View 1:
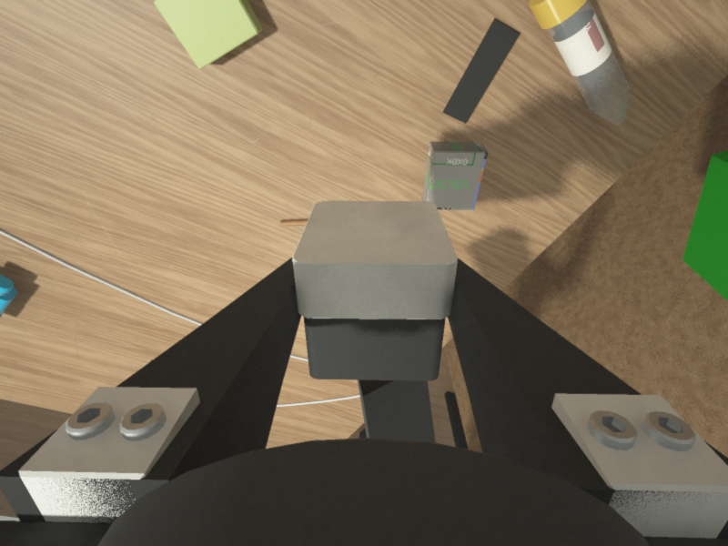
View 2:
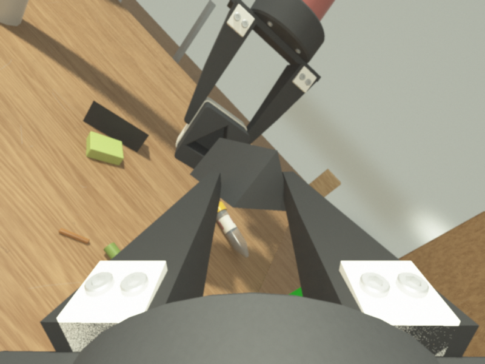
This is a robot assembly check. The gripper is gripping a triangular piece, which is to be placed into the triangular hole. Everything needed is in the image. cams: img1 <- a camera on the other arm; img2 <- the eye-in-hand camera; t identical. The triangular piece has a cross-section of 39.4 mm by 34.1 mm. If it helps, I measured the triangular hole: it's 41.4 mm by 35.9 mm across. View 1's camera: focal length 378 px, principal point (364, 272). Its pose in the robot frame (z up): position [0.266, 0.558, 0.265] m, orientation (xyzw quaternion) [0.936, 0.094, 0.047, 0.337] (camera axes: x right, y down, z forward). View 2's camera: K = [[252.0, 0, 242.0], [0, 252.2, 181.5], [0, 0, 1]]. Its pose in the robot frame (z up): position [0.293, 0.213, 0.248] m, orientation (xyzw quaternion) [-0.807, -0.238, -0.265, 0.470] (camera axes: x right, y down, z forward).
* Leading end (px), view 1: (380, 373)
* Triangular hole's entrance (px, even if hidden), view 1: (374, 332)
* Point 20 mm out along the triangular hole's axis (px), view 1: (373, 366)
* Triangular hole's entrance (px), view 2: (212, 147)
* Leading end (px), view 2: (214, 164)
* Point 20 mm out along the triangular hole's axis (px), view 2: (213, 154)
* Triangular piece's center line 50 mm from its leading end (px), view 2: (240, 177)
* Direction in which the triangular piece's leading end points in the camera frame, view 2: [-0.45, -0.23, 0.86]
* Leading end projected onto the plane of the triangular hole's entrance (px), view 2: (213, 152)
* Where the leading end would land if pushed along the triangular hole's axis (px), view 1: (381, 327)
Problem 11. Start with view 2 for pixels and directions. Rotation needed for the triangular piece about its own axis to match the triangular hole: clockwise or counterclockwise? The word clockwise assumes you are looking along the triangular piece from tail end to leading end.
Clockwise
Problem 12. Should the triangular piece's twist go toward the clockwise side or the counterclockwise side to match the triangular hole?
clockwise
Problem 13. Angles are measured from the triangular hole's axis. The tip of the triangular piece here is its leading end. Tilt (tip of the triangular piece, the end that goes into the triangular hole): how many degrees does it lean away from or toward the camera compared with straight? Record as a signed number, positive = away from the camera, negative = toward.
10°
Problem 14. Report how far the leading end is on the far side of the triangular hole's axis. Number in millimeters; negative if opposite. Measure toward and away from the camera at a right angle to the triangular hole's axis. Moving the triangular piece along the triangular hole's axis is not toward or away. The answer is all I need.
5
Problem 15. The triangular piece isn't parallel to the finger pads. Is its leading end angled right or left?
Left
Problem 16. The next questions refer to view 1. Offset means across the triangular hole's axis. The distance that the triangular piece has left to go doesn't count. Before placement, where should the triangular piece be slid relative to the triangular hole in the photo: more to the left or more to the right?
It should be slid more to the left.
